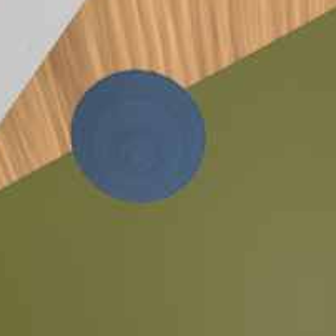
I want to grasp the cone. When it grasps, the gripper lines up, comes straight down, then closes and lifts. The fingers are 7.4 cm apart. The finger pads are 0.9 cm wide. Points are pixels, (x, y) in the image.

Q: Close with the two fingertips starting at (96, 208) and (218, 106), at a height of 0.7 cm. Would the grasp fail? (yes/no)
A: yes
